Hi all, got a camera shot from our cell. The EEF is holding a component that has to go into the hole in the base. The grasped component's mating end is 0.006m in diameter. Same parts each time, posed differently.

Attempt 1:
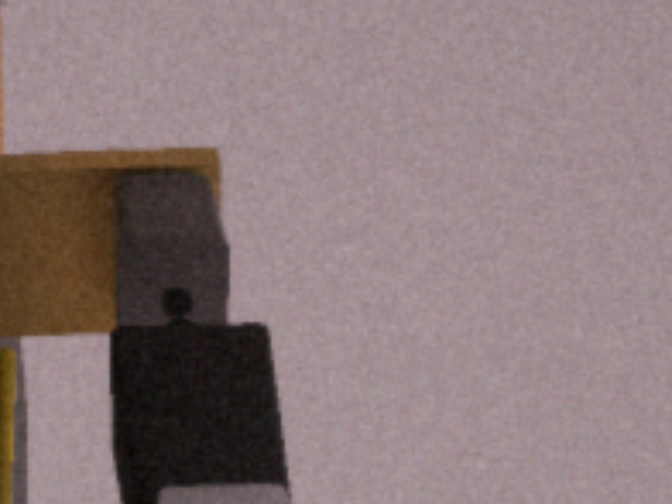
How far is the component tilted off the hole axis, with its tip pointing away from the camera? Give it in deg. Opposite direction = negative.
0
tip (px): (179, 331)

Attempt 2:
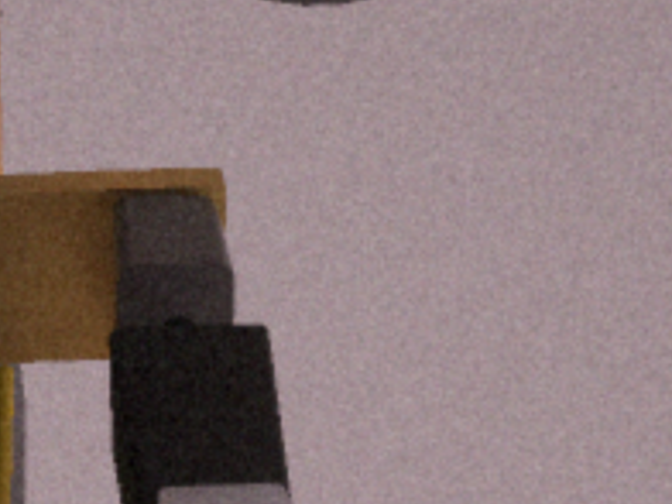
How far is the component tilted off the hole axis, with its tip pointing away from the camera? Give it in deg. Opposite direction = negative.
0
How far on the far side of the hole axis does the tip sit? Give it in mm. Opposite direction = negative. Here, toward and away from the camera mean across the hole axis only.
0.0
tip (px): (178, 332)
